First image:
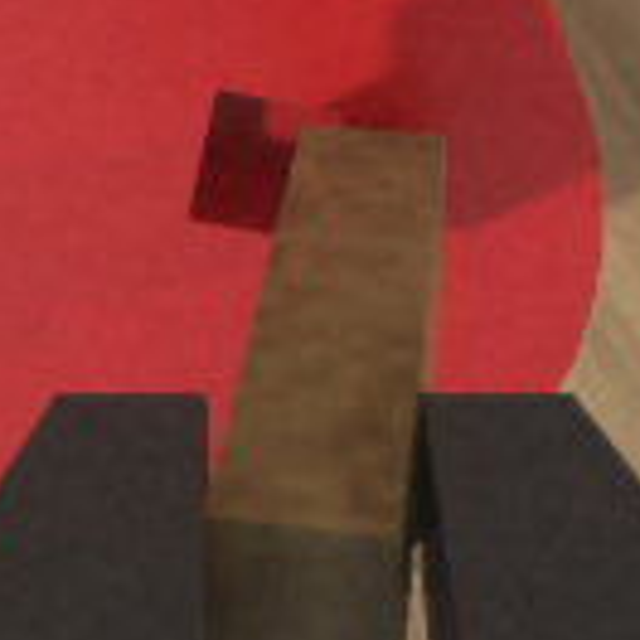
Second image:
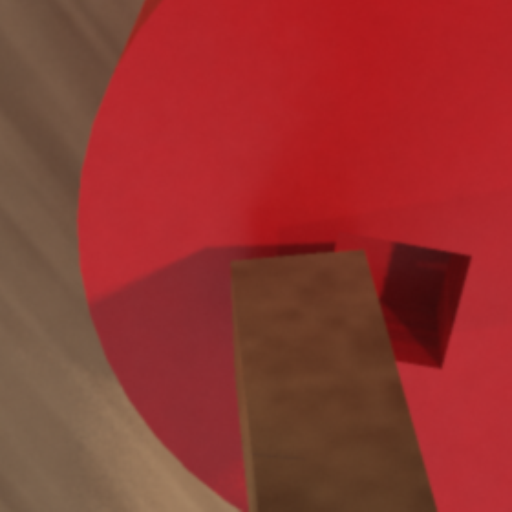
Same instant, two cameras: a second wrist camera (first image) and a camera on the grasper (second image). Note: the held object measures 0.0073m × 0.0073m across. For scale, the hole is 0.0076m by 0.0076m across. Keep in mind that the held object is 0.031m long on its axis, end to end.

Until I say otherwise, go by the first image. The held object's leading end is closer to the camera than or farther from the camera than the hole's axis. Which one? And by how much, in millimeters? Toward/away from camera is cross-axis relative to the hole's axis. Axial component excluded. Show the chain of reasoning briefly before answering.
The first image: tip at (373, 196), hole at (272, 168)
The second image: tip at (298, 312), hole at (391, 301)
Let g be the gap along the axis, d the offset away from the first image's camera, and s the offset to the right in the first image
s ≈ 5.1 mm
In the first image it looks 1.5 mm out along the axis: 0.49 g + 0.87 d - 0.04 s = 1.5
In the second image it looks 0.4 mm out along the axis: 0.54 g - 0.84 d + 0.03 s = 0.4
Solving: g = 1.9 mm, d = 0.9 mm
Answer: 0.9 mm farther
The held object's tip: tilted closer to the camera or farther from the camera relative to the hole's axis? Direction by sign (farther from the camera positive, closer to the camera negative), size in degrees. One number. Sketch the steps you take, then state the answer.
If it were straight, the held object would be seen about 30° from end-on
It's seen about 29° from end-on
Its rear end leans 30 - 29 = 1° closer to the camera, so its tip points farther from the camera
Answer: 1
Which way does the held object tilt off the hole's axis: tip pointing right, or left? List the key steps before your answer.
Tip at (373, 196)
30 mm back along its center line: (303, 601)
If it were straight, that would be at (424, 624)
The difference has a component of 119.3 px left
At about 26.94 px/mm, that's 119.3 / 26.94 = 4.4 mm
Its rear end leans asin(4.4 / 30) = 8° that way, so its tip points right
Answer: right
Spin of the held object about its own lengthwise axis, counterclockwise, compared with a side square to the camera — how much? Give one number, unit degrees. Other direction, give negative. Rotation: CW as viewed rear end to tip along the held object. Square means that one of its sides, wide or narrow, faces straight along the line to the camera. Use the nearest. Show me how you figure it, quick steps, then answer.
Across its tip, its midline runs from (302, 190) to (444, 201)
Square to the camera, that would run from (303, 181) to (443, 211)
So it's rolled about 8° counterclockwise
Answer: 8
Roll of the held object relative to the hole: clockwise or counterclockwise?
counterclockwise
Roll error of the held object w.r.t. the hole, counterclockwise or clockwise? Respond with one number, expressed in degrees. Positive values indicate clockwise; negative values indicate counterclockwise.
-12
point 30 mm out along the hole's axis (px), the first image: (284, 576)
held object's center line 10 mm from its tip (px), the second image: (320, 429)
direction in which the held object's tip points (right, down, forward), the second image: [-0.16, -0.34, 0.93]
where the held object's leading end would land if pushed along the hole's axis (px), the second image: (300, 294)
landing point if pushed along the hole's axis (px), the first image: (370, 177)
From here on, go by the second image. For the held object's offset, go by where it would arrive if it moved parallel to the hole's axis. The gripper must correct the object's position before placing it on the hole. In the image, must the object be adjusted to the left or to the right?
To the right
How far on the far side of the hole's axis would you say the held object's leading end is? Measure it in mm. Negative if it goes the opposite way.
-0.4
